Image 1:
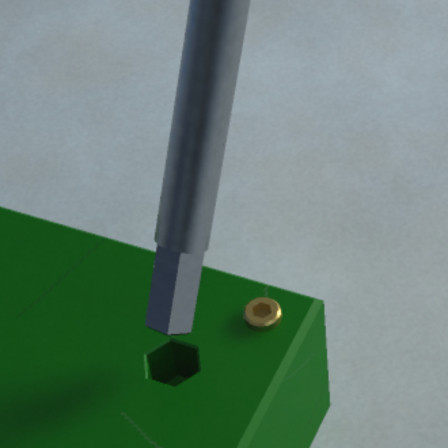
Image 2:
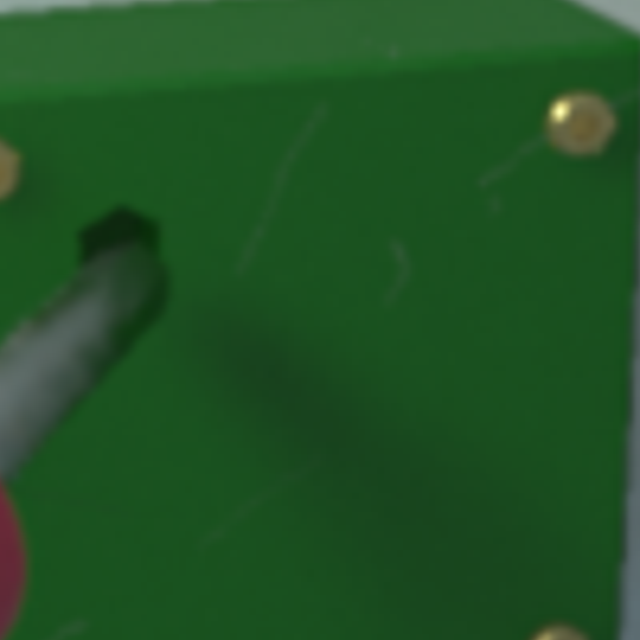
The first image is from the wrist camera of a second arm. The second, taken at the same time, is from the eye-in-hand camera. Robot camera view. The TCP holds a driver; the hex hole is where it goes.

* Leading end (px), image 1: [168, 326]
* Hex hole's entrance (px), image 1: [172, 362]
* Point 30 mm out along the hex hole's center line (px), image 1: [129, 174]
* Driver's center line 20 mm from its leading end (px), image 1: [195, 154]
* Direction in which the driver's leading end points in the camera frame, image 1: [-0.20, 0.86, 0.46]
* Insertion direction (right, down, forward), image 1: [0.04, 0.55, 0.83]
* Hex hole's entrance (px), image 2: [122, 252]
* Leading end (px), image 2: [133, 280]
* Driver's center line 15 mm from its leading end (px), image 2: [68, 347]
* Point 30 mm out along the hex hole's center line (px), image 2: [261, 414]
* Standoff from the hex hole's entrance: 5.6 mm
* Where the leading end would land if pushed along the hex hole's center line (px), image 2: [111, 254]
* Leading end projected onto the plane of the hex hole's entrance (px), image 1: [174, 356]
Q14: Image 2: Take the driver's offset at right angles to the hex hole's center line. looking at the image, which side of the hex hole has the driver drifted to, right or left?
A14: left
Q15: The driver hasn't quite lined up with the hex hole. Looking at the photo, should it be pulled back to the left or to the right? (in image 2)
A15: It should be pulled back to the right.
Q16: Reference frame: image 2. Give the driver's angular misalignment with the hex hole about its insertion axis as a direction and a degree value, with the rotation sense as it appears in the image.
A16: clockwise 6.1 deg
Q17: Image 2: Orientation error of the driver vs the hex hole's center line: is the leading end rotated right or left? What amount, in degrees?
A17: 31.5° right
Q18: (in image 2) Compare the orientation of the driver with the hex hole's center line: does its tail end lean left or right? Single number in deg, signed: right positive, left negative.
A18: -31.5
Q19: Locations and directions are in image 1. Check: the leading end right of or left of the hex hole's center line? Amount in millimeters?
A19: 0.4 mm right
